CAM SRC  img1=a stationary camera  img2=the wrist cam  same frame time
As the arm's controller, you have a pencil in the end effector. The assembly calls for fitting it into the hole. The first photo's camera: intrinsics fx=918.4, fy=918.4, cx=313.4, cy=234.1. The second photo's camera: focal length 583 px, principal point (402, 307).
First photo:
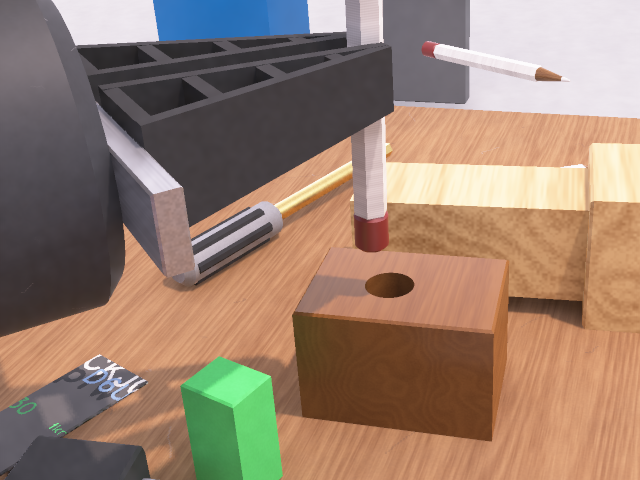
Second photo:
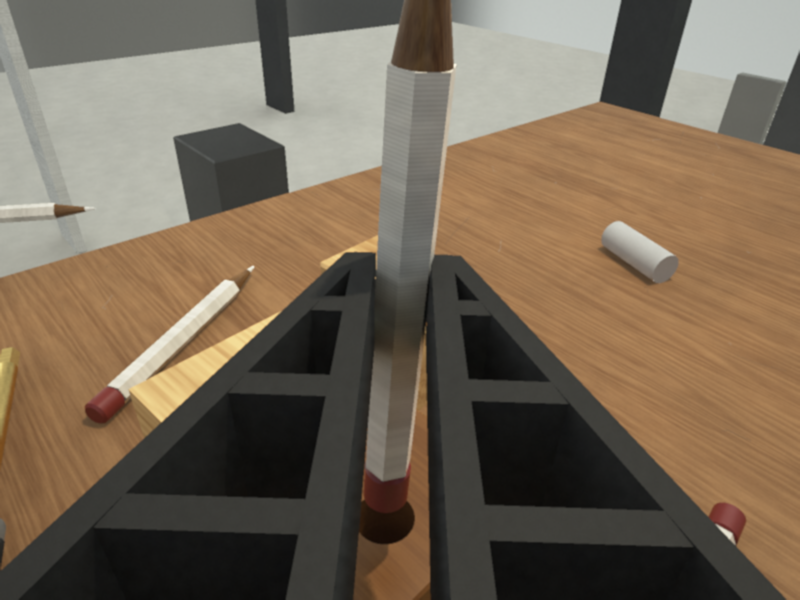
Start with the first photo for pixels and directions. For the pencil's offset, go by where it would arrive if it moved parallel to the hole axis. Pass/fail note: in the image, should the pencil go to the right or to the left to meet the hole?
To the right

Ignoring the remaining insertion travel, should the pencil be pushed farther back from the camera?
Yes.

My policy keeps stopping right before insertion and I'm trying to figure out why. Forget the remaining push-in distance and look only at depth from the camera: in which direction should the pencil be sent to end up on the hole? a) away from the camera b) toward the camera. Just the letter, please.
a

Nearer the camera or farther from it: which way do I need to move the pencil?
Farther from it.

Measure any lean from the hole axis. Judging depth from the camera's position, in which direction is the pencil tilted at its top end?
Toward the camera's position

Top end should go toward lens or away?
away

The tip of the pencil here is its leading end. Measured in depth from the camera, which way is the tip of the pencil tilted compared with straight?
Away from the camera
